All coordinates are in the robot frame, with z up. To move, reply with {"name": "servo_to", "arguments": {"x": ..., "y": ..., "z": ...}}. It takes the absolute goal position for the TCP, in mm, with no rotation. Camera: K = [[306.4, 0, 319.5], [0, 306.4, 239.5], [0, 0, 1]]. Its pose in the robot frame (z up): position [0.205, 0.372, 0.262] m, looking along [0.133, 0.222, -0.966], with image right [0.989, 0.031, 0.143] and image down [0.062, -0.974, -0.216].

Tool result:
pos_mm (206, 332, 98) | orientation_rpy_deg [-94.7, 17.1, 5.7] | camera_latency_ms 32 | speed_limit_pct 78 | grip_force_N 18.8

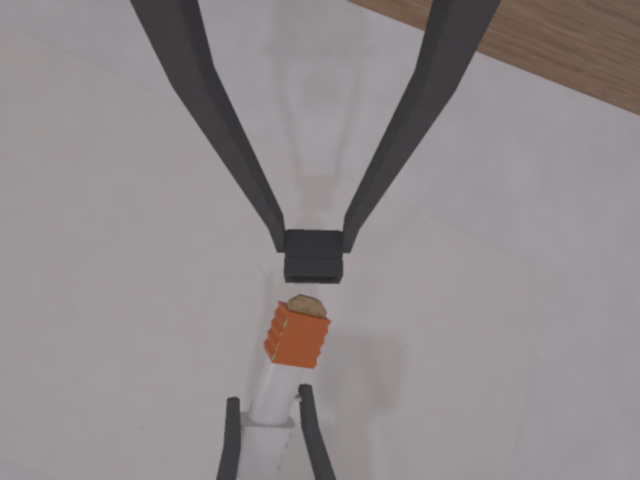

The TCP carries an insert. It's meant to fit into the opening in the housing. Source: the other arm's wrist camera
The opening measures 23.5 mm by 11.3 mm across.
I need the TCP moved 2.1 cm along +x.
{"name": "servo_to", "arguments": {"x": 227, "y": 332, "z": 98}}
